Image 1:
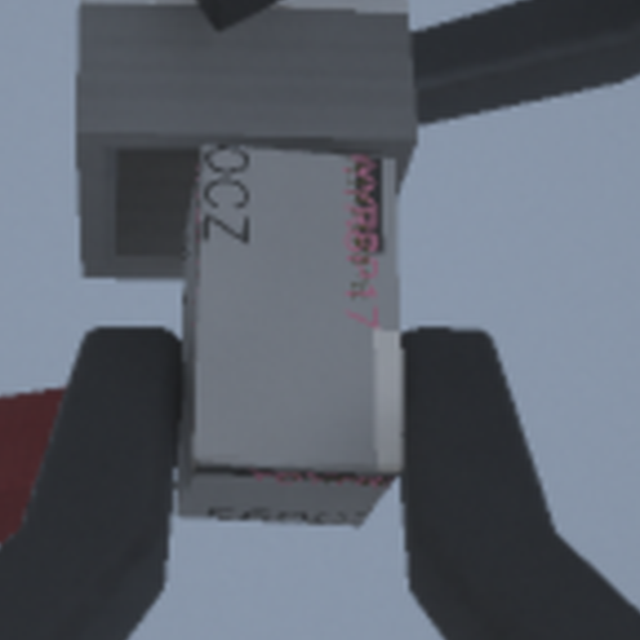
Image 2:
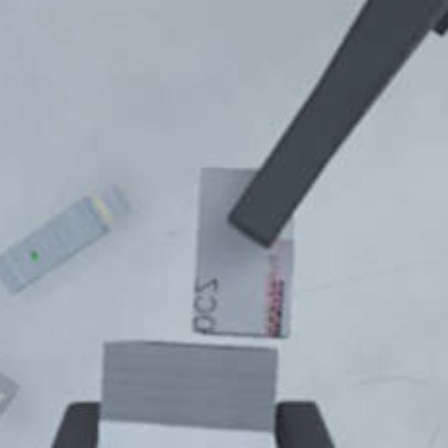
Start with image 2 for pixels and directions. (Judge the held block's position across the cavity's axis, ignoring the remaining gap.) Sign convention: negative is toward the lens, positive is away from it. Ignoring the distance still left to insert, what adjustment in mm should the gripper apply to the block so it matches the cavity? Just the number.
4.7
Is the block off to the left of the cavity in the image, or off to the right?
It's off to the right.
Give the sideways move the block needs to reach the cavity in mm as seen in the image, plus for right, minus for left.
-8.7 mm
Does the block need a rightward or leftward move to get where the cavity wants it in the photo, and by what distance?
Leftward, 8.7 mm
